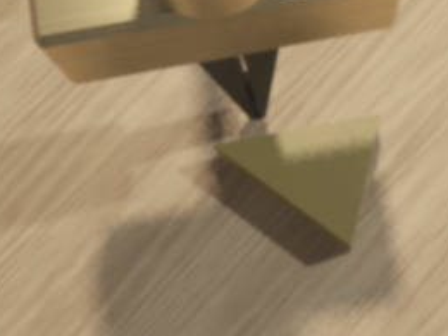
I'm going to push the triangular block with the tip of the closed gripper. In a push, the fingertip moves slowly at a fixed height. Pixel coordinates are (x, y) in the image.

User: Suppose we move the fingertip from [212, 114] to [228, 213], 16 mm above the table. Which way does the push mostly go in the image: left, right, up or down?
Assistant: down

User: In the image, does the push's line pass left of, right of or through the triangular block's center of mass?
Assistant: Left of it

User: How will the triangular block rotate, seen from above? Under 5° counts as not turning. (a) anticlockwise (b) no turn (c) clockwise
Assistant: a
